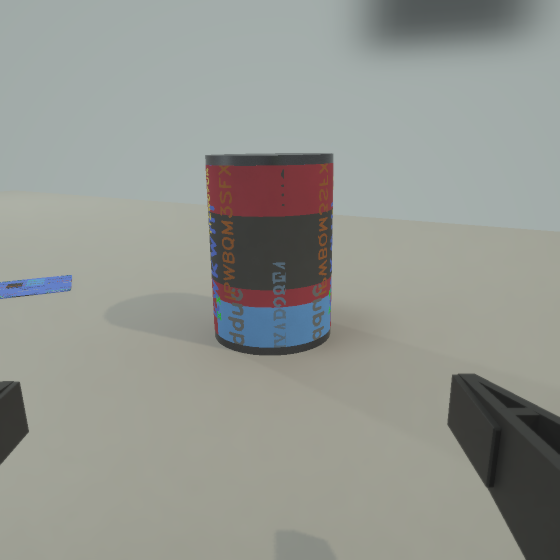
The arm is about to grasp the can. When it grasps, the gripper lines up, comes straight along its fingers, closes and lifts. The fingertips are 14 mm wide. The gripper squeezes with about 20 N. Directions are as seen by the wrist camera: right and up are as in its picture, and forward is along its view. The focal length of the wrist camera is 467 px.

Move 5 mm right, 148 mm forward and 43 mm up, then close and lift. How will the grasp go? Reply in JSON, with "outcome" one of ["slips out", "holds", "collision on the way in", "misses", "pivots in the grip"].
{"outcome": "slips out"}

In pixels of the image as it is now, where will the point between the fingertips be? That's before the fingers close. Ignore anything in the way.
[271, 256]

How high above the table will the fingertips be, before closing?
55 mm

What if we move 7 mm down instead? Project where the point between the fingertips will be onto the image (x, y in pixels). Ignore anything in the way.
[237, 430]

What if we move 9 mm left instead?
[202, 404]

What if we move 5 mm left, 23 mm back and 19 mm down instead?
[203, 532]

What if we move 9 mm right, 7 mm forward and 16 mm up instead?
[274, 333]

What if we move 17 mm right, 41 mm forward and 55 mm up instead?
[301, 201]

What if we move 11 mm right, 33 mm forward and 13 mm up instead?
[281, 334]
